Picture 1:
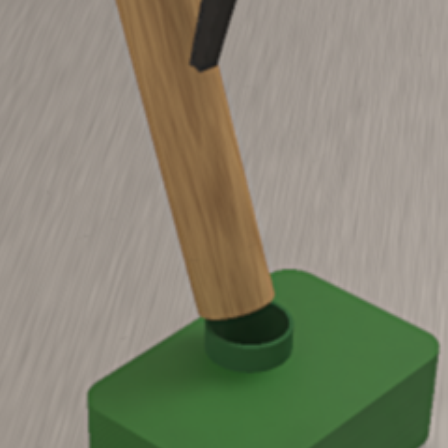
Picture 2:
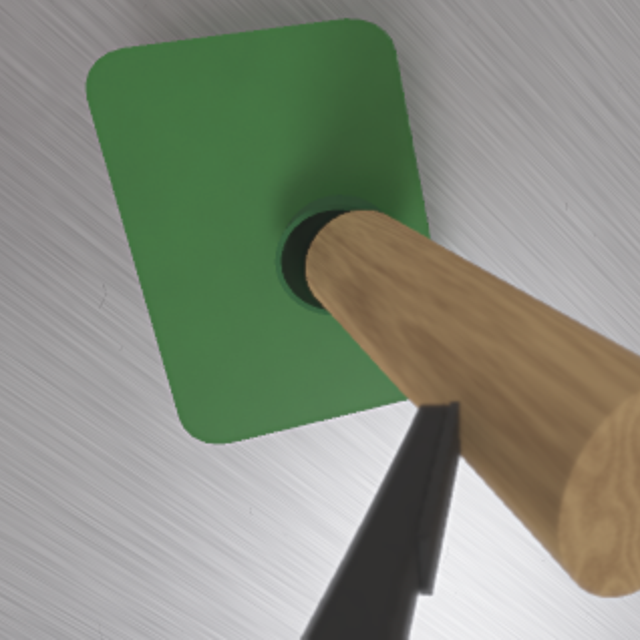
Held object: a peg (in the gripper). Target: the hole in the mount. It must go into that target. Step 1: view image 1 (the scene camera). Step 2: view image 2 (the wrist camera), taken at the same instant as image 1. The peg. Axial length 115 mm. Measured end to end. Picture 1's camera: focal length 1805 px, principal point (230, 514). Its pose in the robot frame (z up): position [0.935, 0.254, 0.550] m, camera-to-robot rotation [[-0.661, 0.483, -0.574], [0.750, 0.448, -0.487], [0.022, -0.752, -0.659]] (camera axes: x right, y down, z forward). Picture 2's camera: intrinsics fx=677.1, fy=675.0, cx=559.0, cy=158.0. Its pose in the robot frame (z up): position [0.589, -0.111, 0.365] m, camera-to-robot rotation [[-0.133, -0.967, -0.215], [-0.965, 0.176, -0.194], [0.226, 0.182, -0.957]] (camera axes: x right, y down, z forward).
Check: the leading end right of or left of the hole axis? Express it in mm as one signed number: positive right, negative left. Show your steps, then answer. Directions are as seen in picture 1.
Leading end at (235, 302), hole at (249, 321)
Gap along the axis ≈ 5.2 mm
Pushed straight in, it lands at (235, 314)
Its miss has a component of 14.0 px left
Scale that way ≈ 2.81 px/mm
Offset = 14.0 / 2.81 = 5.0 mm
So: -5.0
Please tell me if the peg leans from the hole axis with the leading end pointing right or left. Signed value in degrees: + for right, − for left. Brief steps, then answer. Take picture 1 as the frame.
Leading end at (235, 302)
50 mm back along its center line: (201, 168)
If it were straight, that would be at (239, 179)
The difference has a component of 38.6 px left
At about 2.95 px/mm, that's 38.6 / 2.95 = 13.1 mm
Its rear end leans asin(13.1 / 50) = 15° that way, so its leading end points right
So: 15
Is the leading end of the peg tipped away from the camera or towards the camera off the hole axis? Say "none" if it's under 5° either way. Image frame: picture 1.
towards
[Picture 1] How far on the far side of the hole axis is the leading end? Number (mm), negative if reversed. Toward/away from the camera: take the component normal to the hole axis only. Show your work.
Picture 1: leading end at (235, 302), hole at (249, 321)
Picture 2: leading end at (360, 261), hole at (337, 260)
Let g be the gap along the axis, d the offset away from picture 1's camera, and s the offset to the right in picture 1
s ≈ -5.0 mm
In picture 1 it looks 6.5 mm out along the axis: 0.82 g + 0.58 d = 6.5
In picture 2 it looks 5.7 mm across the axis (right is positive): 0.91 d - 0.42 s = 5.7
Solving: g = 5.1 mm, d = 4.0 mm
So: 4.0
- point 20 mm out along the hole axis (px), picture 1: (251, 274)
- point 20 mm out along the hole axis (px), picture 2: (330, 287)
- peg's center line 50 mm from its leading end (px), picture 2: (438, 322)
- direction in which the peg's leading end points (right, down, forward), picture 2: [-0.56, -0.13, 0.82]
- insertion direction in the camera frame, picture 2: [-0.23, -0.18, 0.96]
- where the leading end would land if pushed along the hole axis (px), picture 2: (361, 255)
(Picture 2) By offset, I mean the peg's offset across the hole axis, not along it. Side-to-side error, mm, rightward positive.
5.8 mm
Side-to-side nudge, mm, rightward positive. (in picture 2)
-5.8 mm
